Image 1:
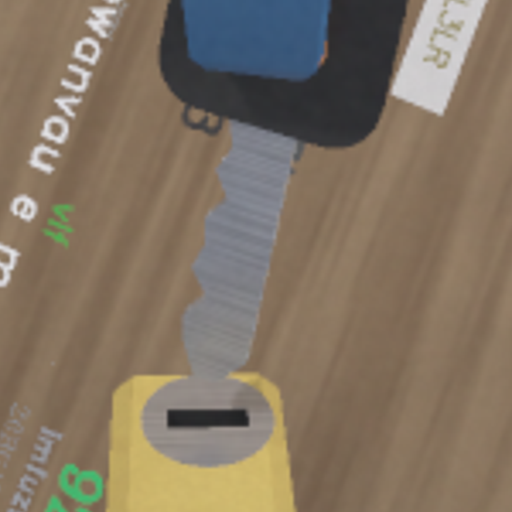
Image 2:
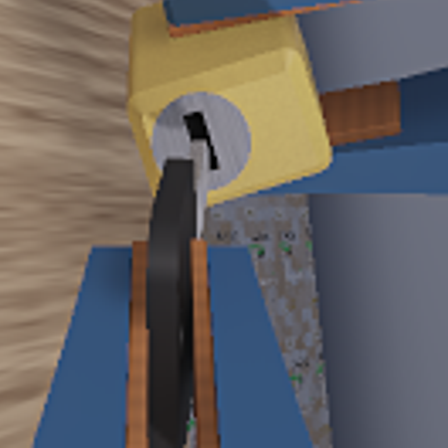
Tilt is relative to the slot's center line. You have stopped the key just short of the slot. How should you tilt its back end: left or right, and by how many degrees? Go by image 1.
Left, 11°
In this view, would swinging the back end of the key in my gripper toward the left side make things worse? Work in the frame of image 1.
No
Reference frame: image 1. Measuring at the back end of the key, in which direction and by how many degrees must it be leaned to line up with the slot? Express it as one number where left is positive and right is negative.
+11°
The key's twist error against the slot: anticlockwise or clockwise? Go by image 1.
The twist error is clockwise.
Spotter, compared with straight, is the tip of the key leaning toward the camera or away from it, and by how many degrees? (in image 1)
Toward the camera, 3°
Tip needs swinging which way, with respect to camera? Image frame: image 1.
Away from the camera.
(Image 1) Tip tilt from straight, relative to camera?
3° toward the camera.
